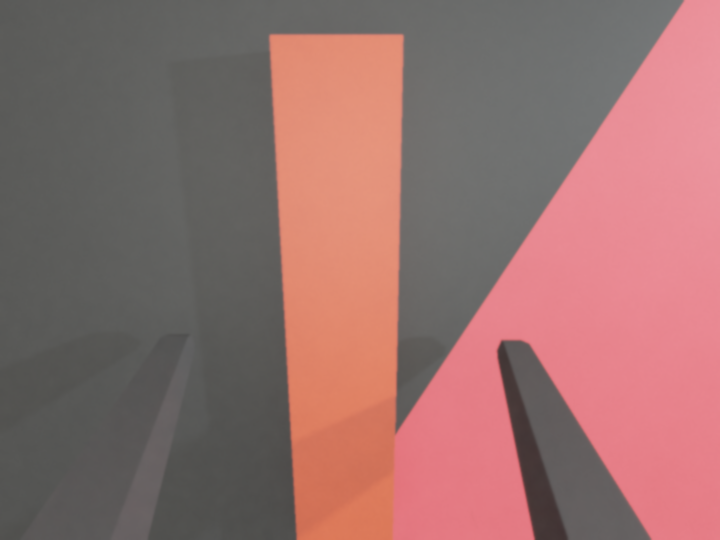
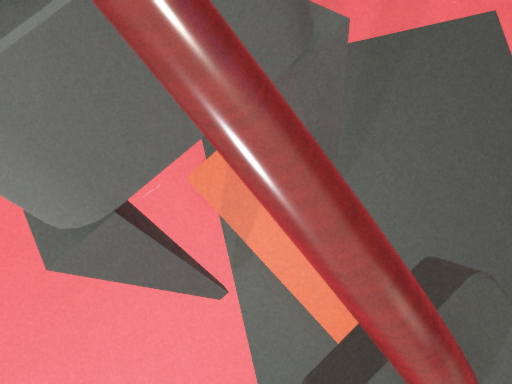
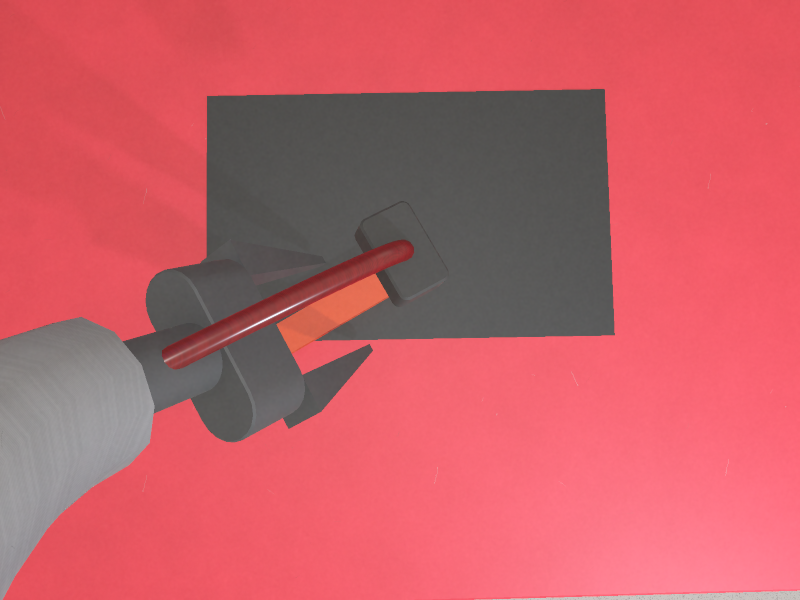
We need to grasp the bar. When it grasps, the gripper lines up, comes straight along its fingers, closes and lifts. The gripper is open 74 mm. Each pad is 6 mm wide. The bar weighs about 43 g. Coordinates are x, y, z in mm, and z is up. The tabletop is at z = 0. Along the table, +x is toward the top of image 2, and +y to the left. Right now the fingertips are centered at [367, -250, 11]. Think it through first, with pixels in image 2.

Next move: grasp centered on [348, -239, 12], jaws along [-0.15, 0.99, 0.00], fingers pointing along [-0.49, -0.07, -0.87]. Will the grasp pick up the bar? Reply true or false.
Open fingertips: [191, 290] and [321, 270]
Their height above the table: 12 mm
Way in: a finger hits the bar at [326, 263].
Answer: false
